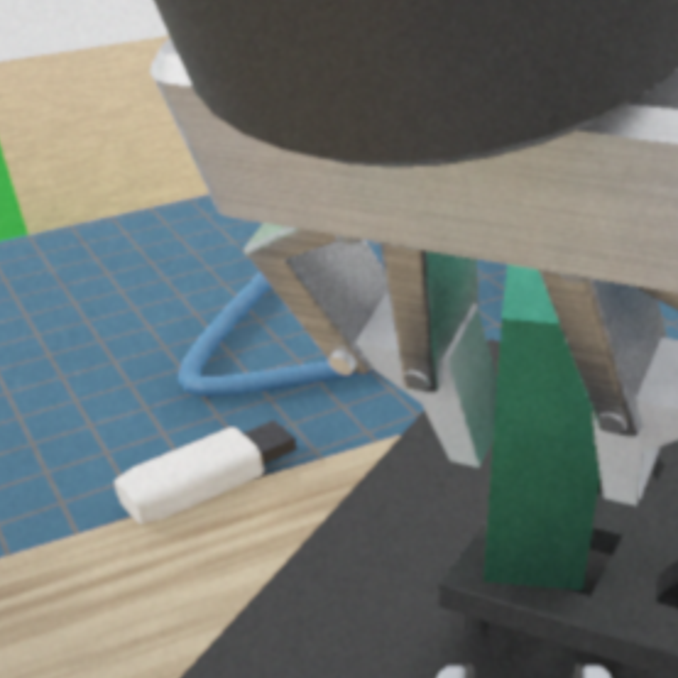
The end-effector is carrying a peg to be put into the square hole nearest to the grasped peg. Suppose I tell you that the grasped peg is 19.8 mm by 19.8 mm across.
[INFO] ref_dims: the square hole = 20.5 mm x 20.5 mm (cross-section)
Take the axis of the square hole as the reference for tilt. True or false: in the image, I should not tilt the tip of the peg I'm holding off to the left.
True

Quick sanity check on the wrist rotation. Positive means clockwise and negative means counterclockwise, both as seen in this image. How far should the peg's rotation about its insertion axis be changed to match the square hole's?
20.9°

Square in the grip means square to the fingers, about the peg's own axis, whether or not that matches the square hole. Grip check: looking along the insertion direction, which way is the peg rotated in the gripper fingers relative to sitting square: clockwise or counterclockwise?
Counterclockwise

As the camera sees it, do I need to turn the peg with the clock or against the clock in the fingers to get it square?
with

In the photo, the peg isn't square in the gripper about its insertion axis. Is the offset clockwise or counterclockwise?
Counterclockwise

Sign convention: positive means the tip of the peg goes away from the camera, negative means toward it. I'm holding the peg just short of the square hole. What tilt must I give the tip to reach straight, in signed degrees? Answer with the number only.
-1.6

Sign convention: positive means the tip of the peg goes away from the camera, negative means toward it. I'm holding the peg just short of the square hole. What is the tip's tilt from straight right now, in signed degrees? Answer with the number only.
1.6

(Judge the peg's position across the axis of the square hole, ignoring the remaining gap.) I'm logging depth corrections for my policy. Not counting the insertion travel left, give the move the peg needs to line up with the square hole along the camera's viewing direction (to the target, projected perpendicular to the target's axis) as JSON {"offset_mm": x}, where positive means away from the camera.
{"offset_mm": 3.8}

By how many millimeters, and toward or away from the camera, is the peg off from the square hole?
3.8 mm toward the camera.

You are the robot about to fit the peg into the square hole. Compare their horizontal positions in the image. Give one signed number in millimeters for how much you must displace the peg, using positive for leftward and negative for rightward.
-5.6 mm
